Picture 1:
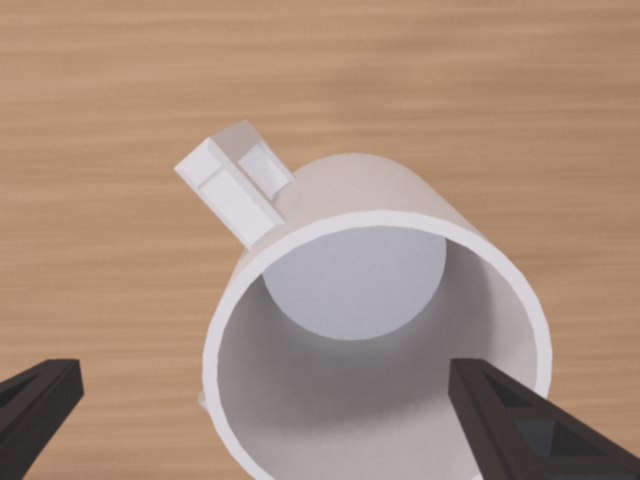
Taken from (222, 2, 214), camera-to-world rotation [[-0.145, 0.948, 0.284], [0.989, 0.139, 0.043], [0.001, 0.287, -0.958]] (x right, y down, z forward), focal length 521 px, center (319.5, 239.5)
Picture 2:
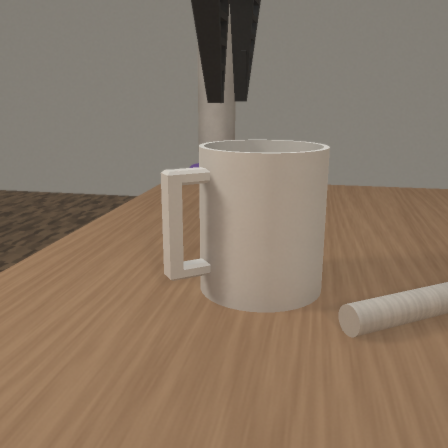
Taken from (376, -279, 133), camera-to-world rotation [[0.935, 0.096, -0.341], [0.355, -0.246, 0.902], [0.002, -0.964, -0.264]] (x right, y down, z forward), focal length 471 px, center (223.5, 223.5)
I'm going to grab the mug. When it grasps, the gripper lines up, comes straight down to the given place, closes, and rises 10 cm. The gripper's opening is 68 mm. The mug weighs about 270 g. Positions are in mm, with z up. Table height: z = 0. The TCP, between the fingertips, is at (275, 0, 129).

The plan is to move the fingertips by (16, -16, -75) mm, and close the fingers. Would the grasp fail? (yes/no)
no

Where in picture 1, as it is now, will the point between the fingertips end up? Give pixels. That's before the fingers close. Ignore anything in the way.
(233, 291)
